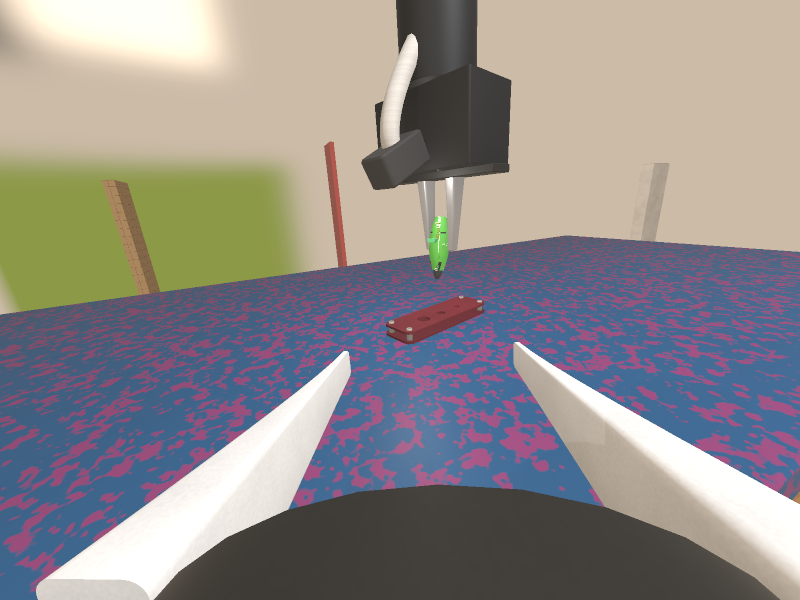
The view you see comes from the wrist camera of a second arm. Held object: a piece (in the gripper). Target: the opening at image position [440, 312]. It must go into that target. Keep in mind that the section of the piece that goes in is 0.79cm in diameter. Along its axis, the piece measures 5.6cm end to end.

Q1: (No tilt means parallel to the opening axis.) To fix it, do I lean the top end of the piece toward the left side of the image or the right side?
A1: Left side
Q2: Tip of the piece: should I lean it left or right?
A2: Right.
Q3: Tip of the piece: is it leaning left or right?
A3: Left.
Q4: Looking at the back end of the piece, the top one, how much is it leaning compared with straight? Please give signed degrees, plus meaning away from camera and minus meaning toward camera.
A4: +5°
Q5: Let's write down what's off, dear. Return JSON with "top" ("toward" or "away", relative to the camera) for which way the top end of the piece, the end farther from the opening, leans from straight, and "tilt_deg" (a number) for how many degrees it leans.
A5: {"top": "away", "tilt_deg": 5}
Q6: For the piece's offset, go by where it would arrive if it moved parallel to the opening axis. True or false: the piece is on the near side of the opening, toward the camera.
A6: False
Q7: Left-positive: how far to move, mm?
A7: -2.8 mm
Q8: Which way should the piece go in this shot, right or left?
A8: It should go right.
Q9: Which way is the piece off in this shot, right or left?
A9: It's off to the left.
